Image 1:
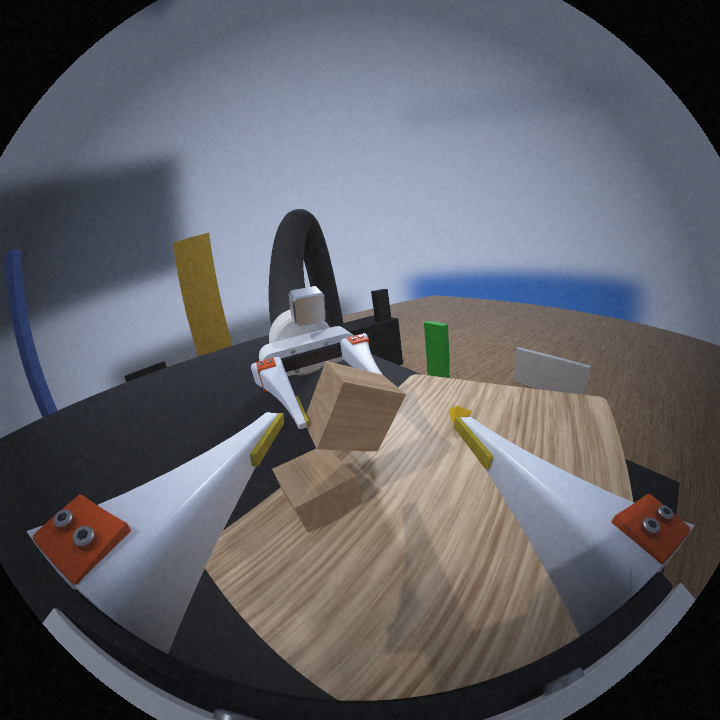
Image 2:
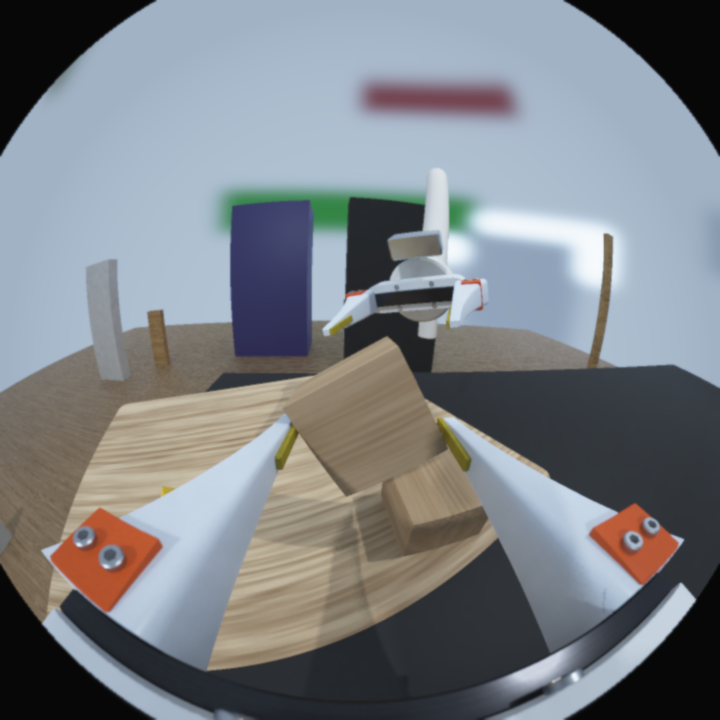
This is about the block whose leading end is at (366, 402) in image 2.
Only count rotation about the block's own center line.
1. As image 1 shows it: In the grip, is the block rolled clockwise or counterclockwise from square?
clockwise
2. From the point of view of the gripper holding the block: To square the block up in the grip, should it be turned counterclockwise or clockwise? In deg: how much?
clockwise, 31 deg
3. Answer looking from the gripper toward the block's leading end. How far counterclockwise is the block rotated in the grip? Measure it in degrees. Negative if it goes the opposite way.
31
